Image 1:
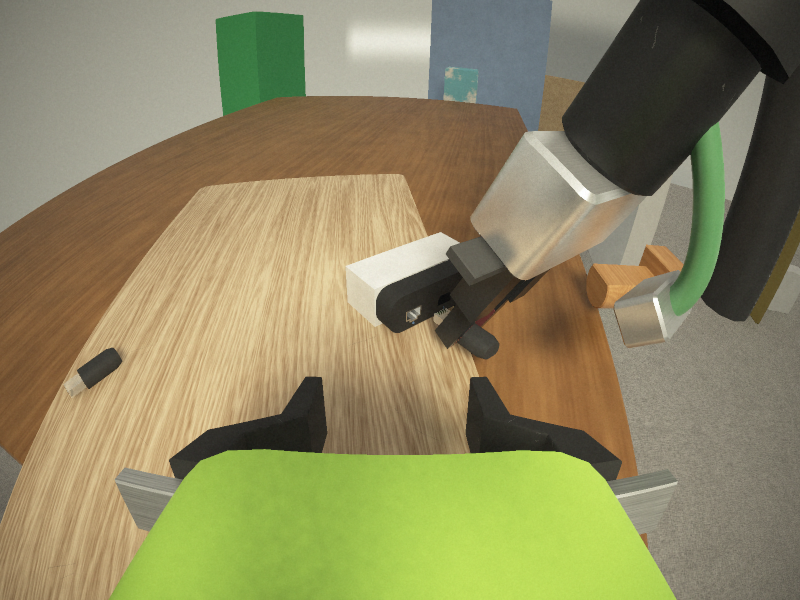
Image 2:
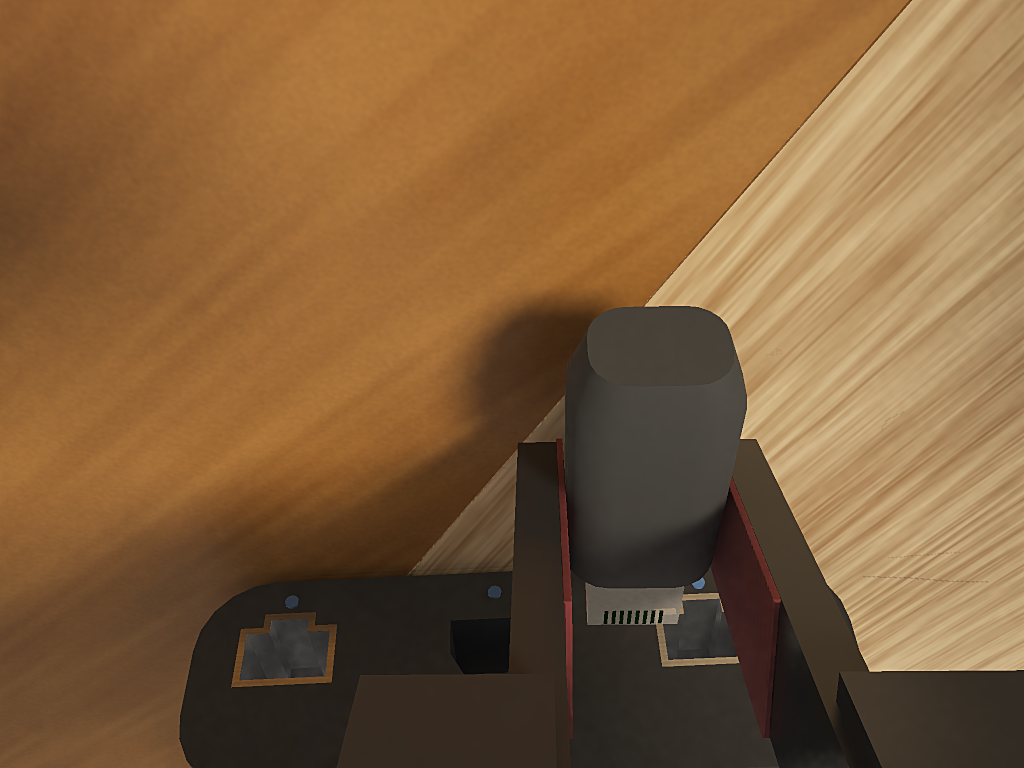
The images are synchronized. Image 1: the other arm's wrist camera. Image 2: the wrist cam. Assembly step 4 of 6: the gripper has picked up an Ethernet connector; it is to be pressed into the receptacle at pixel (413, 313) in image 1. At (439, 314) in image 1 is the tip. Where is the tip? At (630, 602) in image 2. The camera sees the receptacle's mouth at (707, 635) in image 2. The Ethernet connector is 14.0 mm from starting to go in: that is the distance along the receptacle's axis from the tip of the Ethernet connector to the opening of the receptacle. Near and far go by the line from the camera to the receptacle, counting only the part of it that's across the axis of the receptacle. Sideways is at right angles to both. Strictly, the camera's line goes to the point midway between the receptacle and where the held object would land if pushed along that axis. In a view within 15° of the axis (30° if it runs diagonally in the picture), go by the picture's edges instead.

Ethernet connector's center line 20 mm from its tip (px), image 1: (459, 328)
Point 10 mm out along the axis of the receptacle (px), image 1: (422, 320)
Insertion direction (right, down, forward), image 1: [-0.62, -0.48, 0.62]
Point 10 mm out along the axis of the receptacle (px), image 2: (715, 598)
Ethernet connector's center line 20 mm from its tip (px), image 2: (639, 519)
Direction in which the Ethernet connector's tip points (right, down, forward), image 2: [0.04, 0.65, 0.76]
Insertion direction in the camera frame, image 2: [0.04, 0.68, 0.73]
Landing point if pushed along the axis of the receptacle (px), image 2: (625, 653)
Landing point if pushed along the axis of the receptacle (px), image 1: (426, 304)
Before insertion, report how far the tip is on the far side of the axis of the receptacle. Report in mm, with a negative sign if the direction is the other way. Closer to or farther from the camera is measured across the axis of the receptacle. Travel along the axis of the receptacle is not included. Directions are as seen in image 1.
+6.2
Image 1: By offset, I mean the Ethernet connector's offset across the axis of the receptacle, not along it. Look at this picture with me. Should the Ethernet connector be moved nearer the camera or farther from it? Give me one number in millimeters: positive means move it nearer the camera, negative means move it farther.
+6.2 mm
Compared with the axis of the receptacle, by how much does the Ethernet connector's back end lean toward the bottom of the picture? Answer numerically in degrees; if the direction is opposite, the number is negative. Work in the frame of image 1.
-2
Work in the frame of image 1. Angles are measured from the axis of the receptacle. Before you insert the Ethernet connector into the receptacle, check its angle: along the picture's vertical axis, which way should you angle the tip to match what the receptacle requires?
Up
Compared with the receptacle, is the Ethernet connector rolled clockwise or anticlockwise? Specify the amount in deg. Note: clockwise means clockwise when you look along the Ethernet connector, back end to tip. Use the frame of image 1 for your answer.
2 degrees clockwise
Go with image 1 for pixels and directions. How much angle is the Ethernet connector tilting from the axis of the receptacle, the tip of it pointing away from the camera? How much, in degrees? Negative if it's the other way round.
+2
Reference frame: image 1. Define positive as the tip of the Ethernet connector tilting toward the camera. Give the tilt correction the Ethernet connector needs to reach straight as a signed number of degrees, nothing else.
2
